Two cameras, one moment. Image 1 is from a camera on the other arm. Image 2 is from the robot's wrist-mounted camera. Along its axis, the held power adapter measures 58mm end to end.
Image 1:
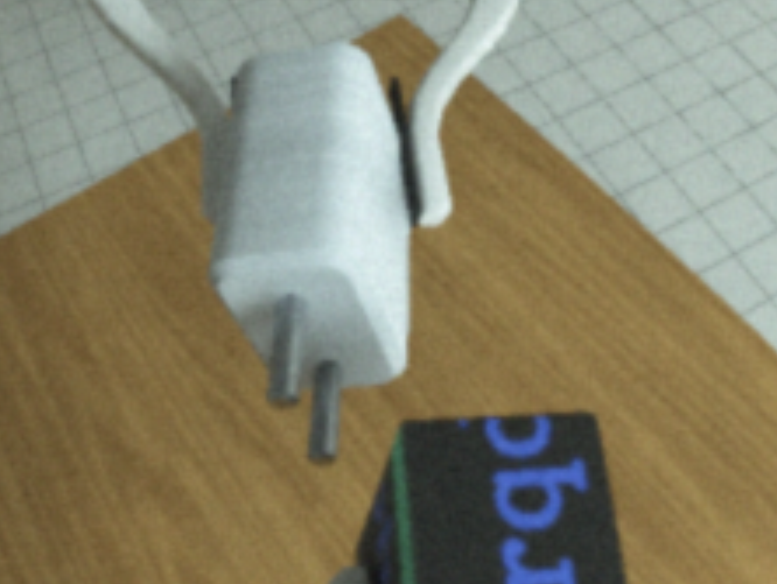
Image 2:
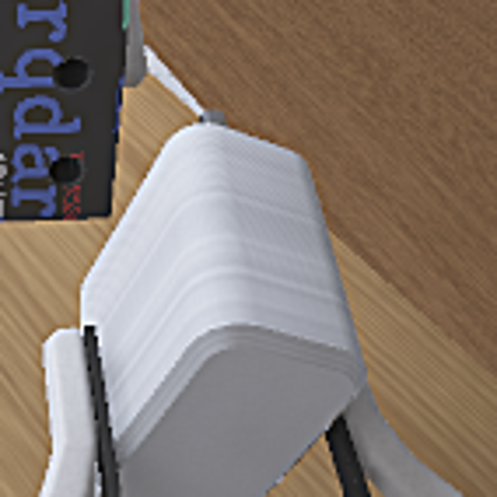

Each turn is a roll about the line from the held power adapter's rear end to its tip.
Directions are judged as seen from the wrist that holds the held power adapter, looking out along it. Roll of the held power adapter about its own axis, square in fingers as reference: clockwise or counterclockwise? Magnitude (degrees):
Clockwise, 21°

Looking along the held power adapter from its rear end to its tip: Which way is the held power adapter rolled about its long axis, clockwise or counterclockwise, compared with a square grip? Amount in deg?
Clockwise, 21°

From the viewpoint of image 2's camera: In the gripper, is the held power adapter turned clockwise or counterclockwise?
Clockwise

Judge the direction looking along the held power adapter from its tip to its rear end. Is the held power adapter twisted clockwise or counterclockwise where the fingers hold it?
Counterclockwise
